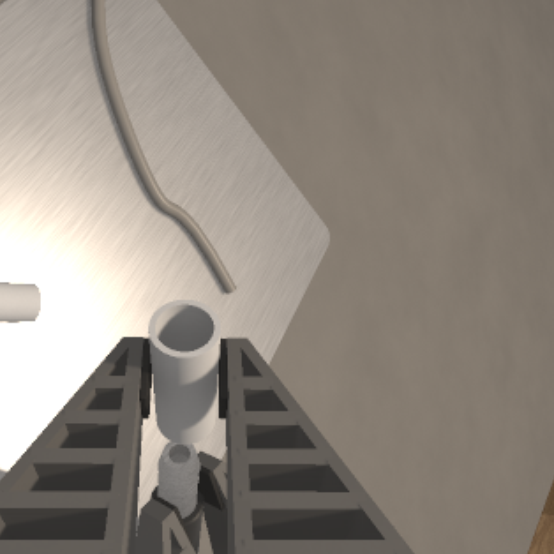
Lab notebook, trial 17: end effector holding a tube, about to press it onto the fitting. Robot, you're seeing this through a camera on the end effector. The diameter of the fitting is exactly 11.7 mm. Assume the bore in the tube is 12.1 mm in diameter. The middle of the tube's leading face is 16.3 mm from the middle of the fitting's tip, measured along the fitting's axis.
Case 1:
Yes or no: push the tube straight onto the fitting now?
No. Tilt the tube's back end 2° right and 6° to the far side, pivoting on its leading end. Shift the tube 1.1 mm left. Then slide it straight on.
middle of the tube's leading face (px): (186, 417)
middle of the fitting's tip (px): (179, 453)
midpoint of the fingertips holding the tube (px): (185, 349)
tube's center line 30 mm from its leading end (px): (185, 348)
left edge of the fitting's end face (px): (162, 453)
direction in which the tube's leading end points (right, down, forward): [-0.03, 0.65, 0.76]
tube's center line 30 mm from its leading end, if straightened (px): (190, 338)
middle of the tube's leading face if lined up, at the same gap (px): (181, 418)
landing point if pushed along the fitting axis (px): (183, 452)
